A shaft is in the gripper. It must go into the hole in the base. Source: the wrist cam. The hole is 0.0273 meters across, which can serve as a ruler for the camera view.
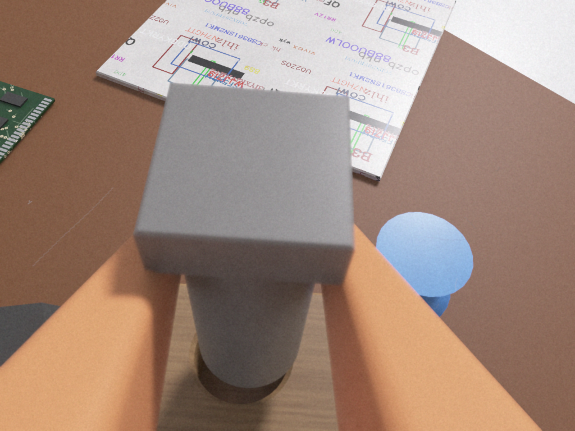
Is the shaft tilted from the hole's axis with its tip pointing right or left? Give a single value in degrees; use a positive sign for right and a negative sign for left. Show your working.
Tip at [250, 337]
50 mm back along its center line: [251, 238]
If it were straight, that would be at [253, 238]
The difference has a component of 1.7 px left
At about 5.37 px/mm, that's 1.7 / 5.37 = 0.3 mm
Its rear end leans asin(0.3 / 50) = 0° that way
Answer: 0

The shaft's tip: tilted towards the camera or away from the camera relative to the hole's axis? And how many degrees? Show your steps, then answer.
Tip at [250, 337]
50 mm back along its center line: [251, 238]
If it were straight, that would be at [253, 238]
The difference has a component of 0.2 px away from the camera
At about 4.57 px/mm, that's 0.2 / 4.57 = 0.0 mm
Its rear end leans asin(0.0 / 50) = 0° that way
Answer: 0 deg

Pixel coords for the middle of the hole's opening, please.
[241, 354]

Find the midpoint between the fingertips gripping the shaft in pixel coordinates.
[251, 235]

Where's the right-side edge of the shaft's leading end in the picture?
[300, 336]

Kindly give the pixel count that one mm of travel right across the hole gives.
3.5

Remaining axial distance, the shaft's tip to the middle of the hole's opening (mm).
13.1 mm

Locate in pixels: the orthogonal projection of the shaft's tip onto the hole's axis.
[241, 337]

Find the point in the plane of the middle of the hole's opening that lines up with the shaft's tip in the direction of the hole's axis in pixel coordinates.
[249, 353]

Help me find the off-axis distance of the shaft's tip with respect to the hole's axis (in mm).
2.2
